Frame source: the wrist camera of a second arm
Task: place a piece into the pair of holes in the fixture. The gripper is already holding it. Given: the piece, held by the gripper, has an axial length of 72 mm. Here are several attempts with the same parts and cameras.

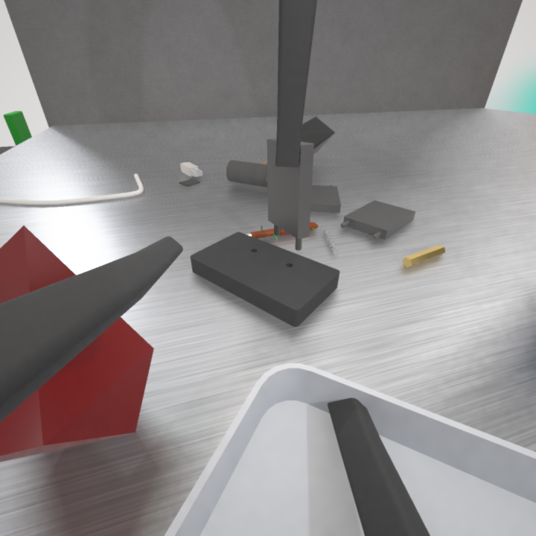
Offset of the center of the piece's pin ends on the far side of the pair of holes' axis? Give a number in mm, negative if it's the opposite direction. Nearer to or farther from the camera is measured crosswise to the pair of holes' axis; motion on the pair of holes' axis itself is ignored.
17
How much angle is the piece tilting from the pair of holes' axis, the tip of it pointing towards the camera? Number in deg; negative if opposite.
5
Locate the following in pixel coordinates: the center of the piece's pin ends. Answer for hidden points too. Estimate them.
(287, 241)
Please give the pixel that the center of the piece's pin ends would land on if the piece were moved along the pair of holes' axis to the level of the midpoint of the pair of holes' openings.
(286, 246)
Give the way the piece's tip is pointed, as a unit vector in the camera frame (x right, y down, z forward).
[0.02, 0.88, 0.47]

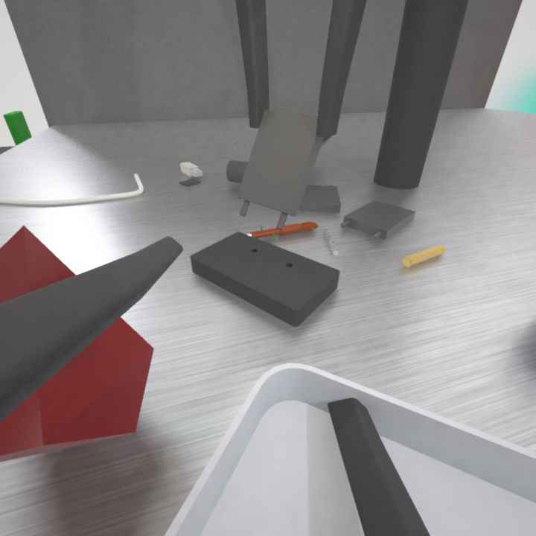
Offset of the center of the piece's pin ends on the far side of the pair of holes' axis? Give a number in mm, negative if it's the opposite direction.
0
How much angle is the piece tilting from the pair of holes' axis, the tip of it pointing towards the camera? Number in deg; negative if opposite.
23
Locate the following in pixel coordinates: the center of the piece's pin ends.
(259, 222)
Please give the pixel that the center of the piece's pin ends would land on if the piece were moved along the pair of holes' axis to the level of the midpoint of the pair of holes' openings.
(260, 257)
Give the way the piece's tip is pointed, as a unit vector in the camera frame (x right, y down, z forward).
[-0.32, 0.93, 0.16]

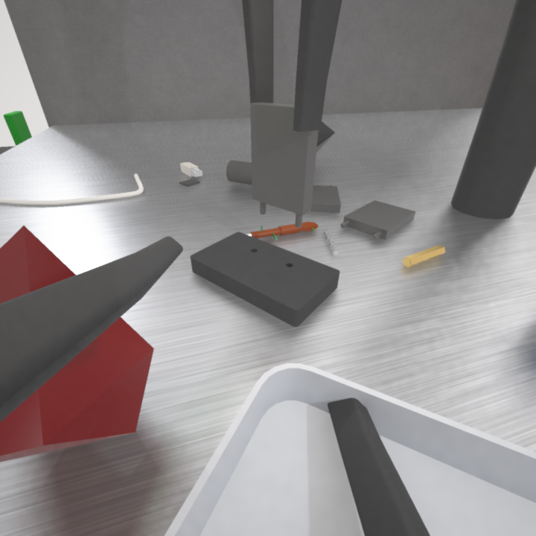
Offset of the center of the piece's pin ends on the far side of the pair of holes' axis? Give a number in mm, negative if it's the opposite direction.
8
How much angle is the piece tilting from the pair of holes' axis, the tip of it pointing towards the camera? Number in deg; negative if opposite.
0
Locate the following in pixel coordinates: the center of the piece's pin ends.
(279, 219)
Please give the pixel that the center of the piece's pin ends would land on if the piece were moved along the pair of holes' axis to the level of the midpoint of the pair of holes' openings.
(278, 252)
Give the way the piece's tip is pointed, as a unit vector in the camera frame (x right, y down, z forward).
[0.00, 0.84, 0.54]

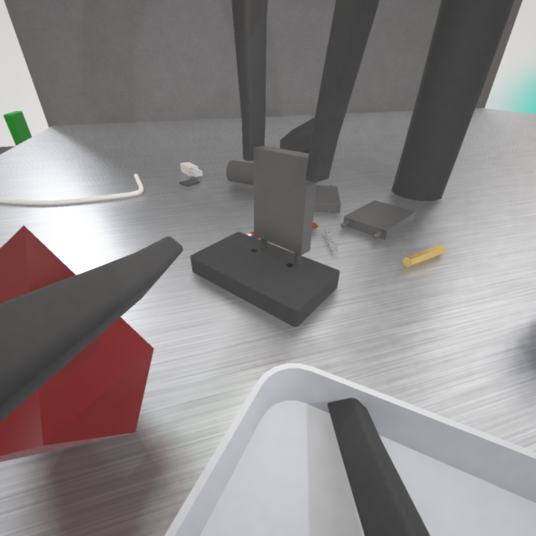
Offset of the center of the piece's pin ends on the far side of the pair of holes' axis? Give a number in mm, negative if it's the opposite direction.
-2
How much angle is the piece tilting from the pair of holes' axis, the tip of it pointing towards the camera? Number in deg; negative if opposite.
2
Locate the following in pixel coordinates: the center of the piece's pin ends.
(280, 256)
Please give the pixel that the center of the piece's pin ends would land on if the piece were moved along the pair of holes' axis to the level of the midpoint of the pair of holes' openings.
(279, 259)
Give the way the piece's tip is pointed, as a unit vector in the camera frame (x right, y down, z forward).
[-0.01, 0.86, 0.51]

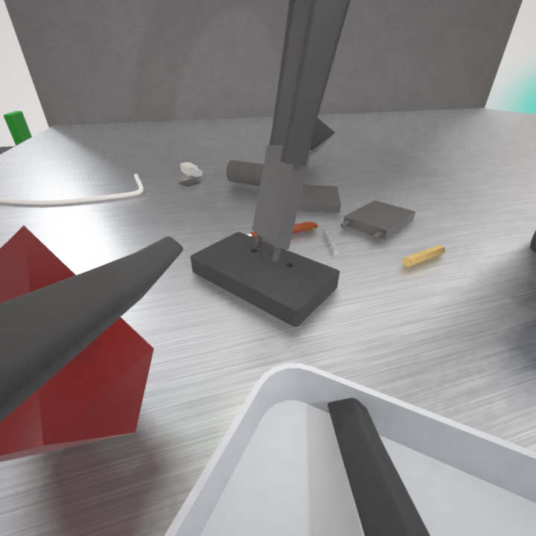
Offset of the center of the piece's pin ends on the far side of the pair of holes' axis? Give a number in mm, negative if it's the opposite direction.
-4
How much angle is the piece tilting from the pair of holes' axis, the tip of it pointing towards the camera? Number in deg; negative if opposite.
14
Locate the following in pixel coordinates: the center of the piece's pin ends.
(265, 253)
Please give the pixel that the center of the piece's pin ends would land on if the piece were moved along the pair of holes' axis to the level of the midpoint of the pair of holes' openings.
(265, 260)
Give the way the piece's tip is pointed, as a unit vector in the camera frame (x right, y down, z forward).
[-0.19, 0.93, 0.32]
